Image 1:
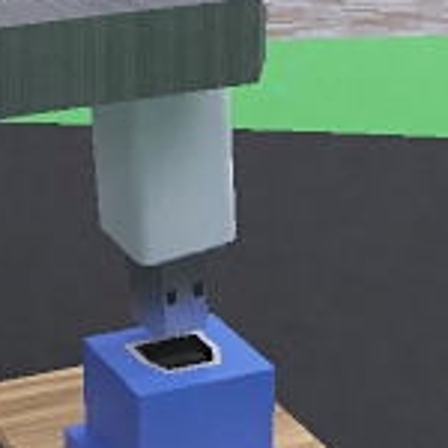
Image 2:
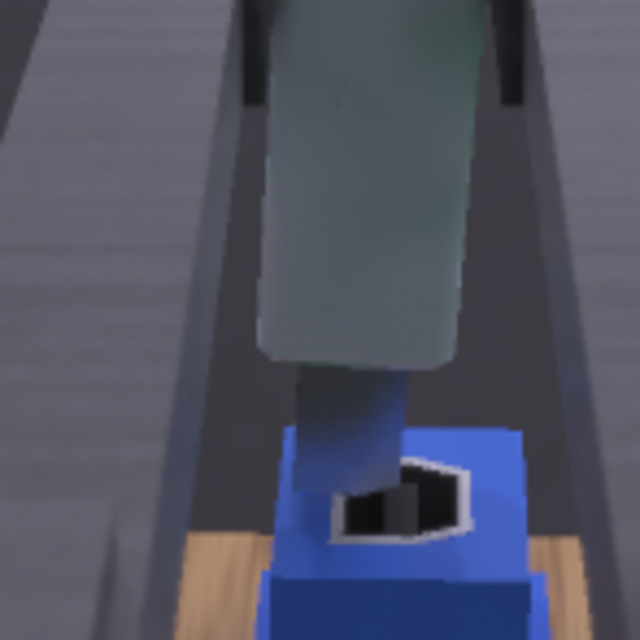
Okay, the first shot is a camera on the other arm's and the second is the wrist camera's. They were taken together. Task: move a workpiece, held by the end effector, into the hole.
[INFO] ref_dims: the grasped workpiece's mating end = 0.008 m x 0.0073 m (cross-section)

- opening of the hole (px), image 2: (401, 500)
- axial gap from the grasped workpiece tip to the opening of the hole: 2.3 mm
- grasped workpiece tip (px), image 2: (346, 458)

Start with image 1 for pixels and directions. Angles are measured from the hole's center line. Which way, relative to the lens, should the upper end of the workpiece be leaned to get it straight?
Away from the lens

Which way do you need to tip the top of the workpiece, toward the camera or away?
away
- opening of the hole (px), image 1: (177, 352)
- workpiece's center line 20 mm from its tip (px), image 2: (363, 208)

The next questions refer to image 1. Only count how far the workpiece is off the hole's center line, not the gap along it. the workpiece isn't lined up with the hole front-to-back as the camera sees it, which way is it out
back, away from the camera

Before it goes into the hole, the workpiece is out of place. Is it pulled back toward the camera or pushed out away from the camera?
Pushed out
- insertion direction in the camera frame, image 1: [-0.02, 0.90, 0.43]
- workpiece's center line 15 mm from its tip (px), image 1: (166, 211)
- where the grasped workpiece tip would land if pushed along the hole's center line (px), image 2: (346, 488)
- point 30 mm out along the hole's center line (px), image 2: (402, 93)
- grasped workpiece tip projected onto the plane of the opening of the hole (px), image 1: (174, 338)

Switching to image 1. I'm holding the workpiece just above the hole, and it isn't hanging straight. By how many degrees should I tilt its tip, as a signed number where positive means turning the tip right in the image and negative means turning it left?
-4°

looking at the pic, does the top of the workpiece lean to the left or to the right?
left

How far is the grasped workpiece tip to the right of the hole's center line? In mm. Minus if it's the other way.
-0.5
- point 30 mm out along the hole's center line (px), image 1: (179, 115)
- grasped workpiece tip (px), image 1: (174, 321)

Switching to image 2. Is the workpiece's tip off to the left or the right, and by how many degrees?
The left, 4°

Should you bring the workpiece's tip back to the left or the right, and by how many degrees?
The right, 4°
